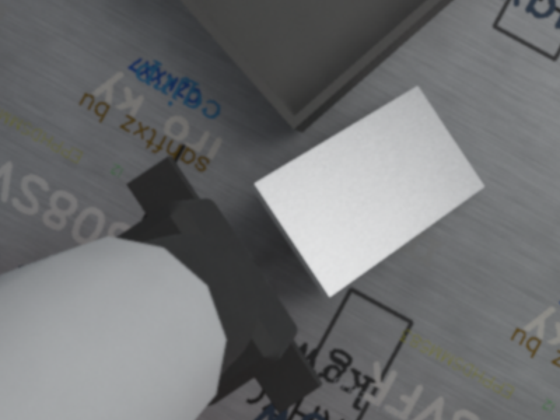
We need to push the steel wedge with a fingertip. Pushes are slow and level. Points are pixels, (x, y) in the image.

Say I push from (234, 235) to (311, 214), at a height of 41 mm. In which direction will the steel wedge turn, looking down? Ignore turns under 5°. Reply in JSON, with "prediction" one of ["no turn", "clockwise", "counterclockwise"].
{"prediction": "no turn"}
